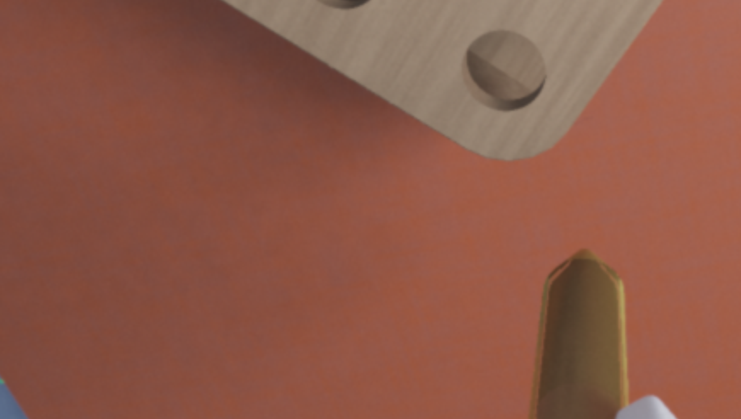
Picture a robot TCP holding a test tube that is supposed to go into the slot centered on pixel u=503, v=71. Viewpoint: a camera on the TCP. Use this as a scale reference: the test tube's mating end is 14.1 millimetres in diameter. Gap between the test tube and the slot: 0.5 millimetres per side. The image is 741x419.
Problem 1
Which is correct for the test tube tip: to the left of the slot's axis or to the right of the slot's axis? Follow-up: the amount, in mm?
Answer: 19.5 mm right

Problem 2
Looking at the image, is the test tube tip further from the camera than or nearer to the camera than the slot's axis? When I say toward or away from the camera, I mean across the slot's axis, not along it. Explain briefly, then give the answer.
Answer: Tip at x=584, y=256, slot at x=503, y=71
Gap along the axis ≈ 10.0 mm
Pushed straight in, it lands at x=585, y=231
Its miss has a component of 145.3 px further from the camera
Scale that way ≈ 4.87 px/mm
Offset = 145.3 / 4.87 = 29.8 mm
So: further

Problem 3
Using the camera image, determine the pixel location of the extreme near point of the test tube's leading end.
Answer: x=586, y=248

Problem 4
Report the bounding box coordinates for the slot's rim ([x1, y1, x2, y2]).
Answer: [461, 30, 545, 111]

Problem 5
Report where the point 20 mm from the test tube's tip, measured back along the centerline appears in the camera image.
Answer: x=582, y=317

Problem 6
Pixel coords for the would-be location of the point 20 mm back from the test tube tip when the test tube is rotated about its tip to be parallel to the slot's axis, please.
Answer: x=582, y=317

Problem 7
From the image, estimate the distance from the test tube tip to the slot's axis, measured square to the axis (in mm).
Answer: 35.7
